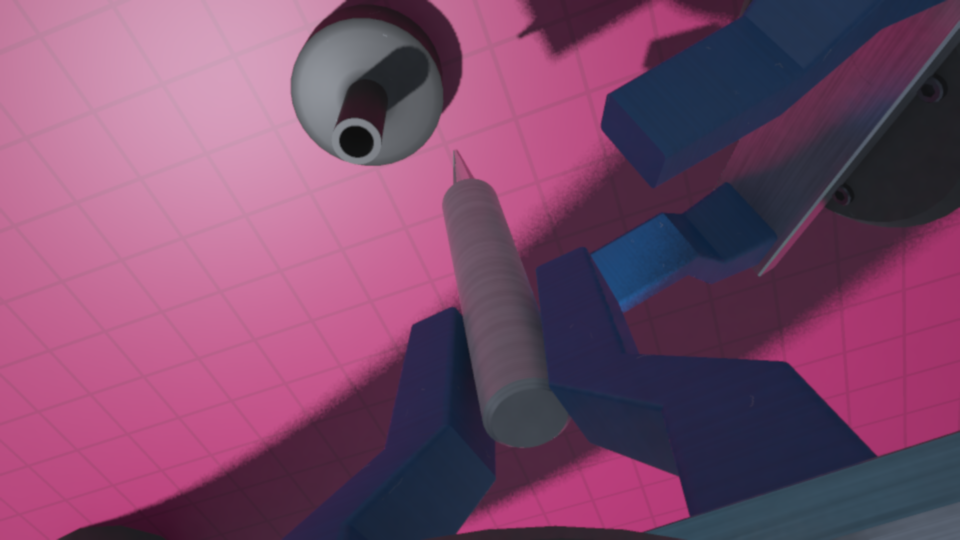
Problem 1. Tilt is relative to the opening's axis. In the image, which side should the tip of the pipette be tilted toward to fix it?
Right
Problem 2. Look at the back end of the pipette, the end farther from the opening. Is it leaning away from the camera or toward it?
Toward it
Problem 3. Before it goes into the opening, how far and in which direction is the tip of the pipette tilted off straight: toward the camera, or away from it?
3° away from the camera
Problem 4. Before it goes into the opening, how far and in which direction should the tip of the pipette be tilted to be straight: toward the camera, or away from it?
3° toward the camera
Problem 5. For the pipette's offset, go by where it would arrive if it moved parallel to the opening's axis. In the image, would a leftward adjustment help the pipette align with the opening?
Yes
